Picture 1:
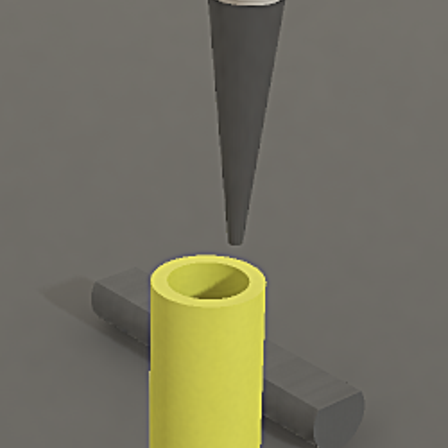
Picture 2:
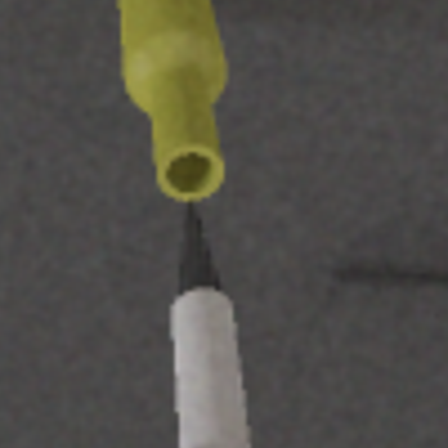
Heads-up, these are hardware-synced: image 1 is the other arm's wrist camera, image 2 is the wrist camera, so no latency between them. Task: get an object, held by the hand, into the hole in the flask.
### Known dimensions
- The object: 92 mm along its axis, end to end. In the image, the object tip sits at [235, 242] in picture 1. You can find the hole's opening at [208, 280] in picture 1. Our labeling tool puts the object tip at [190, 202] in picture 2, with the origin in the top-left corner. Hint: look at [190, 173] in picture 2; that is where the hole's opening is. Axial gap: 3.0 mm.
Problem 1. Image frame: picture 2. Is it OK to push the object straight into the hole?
Not yet. Move the object 0.0007 m right and 0.0042 m closer to the camera. Then push it straight in.
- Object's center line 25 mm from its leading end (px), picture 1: [245, 19]
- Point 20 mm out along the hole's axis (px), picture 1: [212, 103]
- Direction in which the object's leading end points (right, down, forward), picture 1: [-0.02, 0.92, 0.39]
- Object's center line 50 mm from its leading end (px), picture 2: [211, 412]
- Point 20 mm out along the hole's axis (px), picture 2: [200, 242]
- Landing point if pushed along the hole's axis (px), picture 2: [189, 192]
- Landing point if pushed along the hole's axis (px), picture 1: [234, 267]

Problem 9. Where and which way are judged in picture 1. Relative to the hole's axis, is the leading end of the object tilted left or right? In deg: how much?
Left, 1.0°
